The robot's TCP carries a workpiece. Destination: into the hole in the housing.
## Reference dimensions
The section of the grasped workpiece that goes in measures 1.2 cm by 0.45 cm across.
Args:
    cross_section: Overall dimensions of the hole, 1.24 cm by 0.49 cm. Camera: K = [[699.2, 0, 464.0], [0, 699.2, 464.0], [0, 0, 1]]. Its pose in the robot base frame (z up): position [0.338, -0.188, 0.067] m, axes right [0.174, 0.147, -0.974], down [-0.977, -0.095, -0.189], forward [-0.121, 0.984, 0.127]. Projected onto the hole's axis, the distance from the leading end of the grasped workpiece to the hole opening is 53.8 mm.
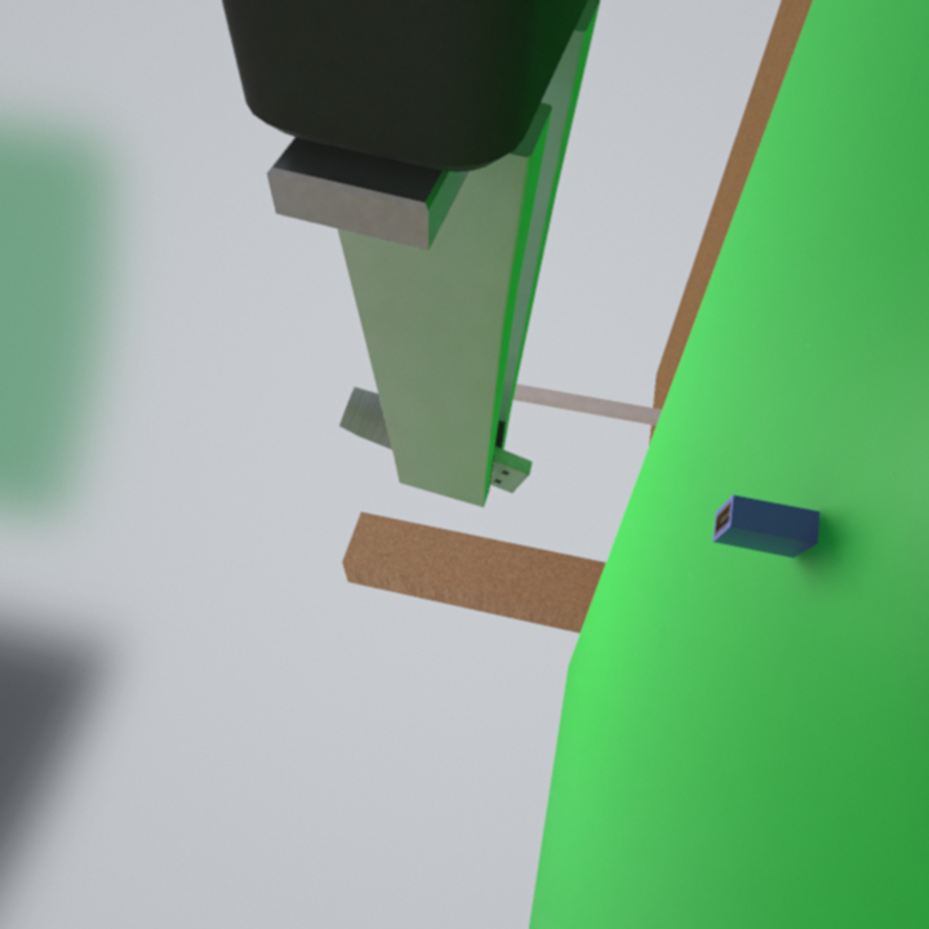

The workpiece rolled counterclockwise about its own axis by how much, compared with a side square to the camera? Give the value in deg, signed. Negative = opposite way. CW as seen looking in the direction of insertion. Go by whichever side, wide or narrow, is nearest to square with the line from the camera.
+33.4

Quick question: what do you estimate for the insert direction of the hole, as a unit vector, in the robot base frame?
[0.00, 0.00, -1.00]

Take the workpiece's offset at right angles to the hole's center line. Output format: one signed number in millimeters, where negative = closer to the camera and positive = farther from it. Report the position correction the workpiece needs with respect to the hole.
3.8

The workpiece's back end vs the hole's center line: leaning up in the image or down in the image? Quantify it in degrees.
10.7 degrees up

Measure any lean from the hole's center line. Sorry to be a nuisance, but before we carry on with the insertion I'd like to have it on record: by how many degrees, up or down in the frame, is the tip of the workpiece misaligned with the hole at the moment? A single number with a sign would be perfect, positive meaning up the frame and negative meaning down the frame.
-10.7°

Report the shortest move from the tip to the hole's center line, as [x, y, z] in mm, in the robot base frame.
[-1.1, 3.7, 0.0]

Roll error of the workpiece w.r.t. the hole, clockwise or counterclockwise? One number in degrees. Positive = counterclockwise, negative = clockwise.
+12.7

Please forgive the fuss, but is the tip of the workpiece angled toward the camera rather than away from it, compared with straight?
No

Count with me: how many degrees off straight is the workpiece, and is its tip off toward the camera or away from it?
16.8 degrees, away from the camera.
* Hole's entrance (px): (722, 519)
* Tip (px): (522, 477)
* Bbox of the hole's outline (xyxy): [715, 503, 730, 533]
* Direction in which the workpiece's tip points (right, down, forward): [0.92, 0.37, 0.16]
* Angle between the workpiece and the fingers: 72.3 degrees
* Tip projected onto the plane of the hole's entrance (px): (726, 517)
